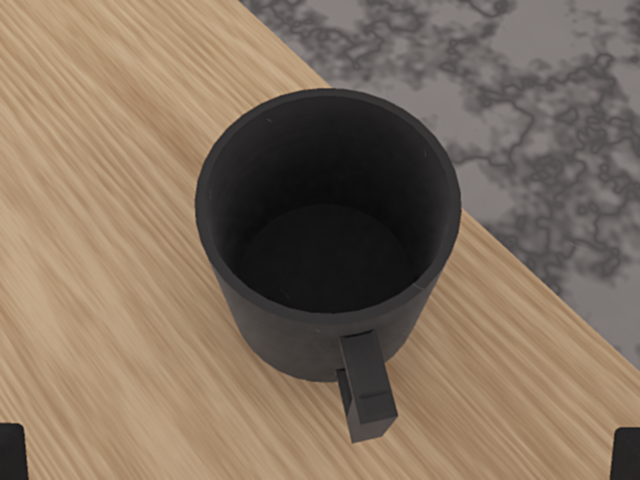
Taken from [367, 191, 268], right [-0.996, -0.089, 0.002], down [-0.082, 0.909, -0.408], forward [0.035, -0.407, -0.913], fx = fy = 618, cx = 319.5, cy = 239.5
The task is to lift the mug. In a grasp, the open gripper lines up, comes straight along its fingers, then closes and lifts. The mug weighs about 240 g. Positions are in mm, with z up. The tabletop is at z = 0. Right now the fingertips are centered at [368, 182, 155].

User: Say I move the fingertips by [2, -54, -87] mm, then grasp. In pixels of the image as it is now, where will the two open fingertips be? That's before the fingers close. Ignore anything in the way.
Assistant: [179, 308] and [478, 309]

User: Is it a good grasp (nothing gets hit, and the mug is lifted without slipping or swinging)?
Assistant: Yes.

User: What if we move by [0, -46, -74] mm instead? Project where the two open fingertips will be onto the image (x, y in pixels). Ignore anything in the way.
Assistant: [170, 321] and [493, 324]
